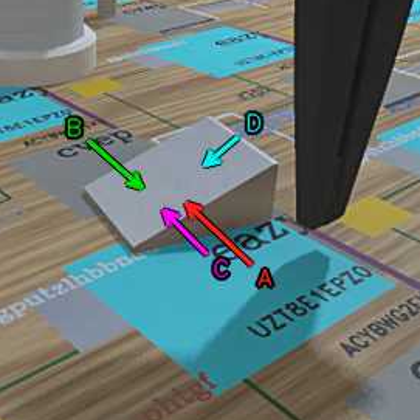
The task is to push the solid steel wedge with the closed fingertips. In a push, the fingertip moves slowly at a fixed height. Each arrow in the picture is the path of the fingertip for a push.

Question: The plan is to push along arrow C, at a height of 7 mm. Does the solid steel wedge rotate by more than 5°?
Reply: Yes.
